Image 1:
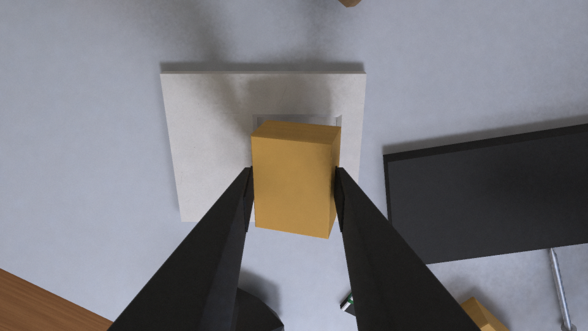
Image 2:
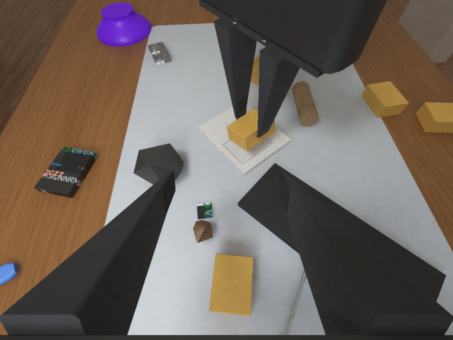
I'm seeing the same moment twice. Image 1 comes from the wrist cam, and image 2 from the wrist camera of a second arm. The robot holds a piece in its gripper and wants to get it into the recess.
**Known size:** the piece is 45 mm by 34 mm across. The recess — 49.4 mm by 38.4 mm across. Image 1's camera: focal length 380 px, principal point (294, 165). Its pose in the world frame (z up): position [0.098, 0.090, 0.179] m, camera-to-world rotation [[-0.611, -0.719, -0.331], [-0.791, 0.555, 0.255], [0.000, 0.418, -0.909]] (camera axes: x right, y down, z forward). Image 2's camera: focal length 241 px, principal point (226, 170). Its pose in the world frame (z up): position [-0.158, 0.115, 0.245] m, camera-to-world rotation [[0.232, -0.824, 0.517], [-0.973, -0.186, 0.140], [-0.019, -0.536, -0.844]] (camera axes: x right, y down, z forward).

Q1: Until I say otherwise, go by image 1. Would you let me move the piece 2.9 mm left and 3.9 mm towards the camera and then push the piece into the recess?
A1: Not yet. That move goes the wrong way. Tilt the piece's back end 16 degrees right, pivoting on its leading end. Move the piece 2.9 mm left and 3.9 mm away from the camera. Then push it straight in.
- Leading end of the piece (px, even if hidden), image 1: (303, 168)
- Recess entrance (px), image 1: (297, 165)
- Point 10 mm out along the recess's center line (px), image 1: (297, 174)
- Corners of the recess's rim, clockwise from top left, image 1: (256, 118), (337, 118), (333, 208), (260, 208)
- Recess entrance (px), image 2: (247, 142)
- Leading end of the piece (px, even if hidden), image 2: (252, 136)
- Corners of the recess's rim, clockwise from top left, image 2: (222, 143), (252, 124), (272, 142), (242, 162)
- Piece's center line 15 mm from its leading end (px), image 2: (250, 126)
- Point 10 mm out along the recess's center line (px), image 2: (248, 137)
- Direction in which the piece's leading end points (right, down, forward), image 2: [0.20, 0.69, 0.69]
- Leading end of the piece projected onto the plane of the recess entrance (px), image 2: (251, 142)
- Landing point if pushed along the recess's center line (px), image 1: (302, 158)
